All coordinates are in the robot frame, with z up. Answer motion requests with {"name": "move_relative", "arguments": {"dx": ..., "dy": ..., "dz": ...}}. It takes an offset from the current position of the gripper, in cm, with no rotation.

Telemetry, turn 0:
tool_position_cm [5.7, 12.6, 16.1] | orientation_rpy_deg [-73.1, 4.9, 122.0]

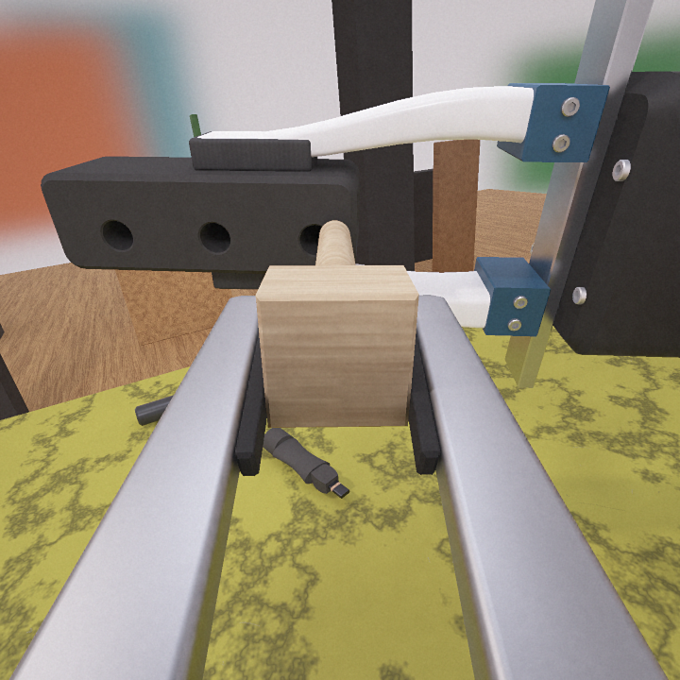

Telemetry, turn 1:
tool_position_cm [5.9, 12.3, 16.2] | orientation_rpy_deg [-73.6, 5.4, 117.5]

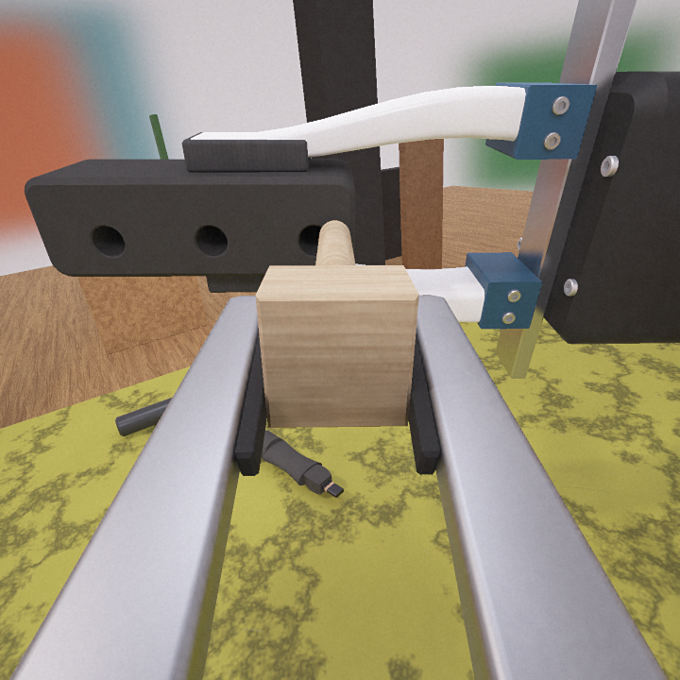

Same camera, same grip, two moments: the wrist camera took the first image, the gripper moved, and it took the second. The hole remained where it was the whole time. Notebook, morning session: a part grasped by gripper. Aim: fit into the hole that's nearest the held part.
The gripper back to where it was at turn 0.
{"name": "move_relative", "arguments": {"dx": -0.2, "dy": 0.3, "dz": -0.1}}
